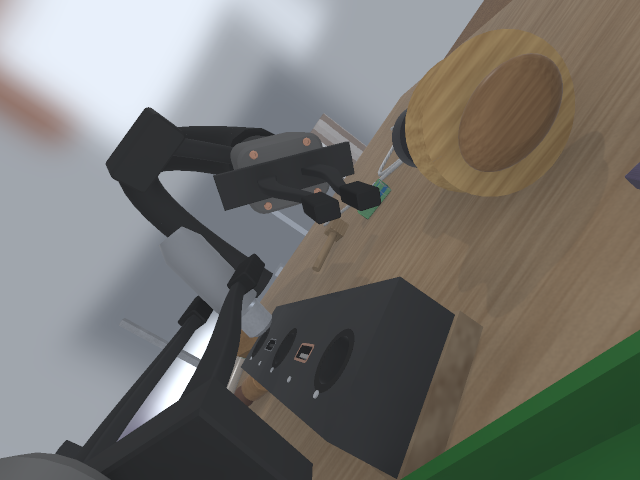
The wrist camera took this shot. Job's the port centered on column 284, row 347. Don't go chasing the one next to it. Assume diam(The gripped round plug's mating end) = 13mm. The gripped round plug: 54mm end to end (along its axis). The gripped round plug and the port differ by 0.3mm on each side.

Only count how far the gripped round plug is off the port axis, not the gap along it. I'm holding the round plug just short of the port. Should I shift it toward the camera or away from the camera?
I should shift it toward the camera.
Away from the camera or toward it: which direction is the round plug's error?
Away from the camera.
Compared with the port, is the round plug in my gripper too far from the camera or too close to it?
It's too far from the camera.
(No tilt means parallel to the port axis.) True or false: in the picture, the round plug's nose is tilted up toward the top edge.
False
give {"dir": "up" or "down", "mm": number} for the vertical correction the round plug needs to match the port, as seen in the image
{"dir": "down", "mm": 2}
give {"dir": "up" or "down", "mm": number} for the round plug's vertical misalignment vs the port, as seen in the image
{"dir": "up", "mm": 2}
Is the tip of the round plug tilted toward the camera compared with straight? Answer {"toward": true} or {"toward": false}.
{"toward": false}
